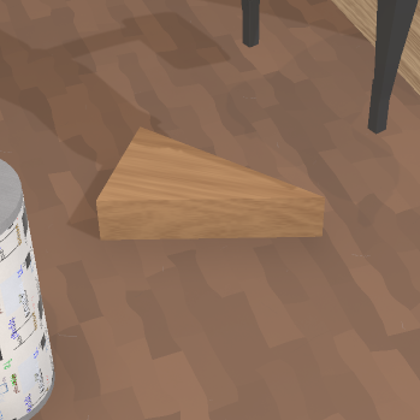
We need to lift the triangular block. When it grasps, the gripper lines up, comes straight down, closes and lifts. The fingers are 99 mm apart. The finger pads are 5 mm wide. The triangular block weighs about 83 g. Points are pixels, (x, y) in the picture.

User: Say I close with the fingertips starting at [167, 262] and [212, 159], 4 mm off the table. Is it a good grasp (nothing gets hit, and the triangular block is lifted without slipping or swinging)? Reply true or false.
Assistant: true
